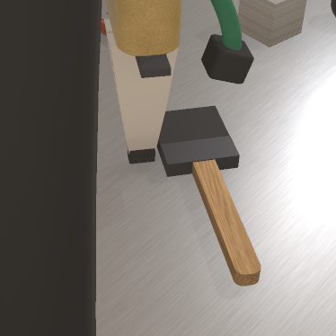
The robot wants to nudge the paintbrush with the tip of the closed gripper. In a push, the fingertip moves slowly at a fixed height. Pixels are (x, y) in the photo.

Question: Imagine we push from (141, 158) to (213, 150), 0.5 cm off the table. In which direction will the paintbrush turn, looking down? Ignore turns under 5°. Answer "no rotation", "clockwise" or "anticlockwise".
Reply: clockwise

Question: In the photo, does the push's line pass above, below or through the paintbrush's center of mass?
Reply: Above it

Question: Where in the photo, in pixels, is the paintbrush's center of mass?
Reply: (203, 165)
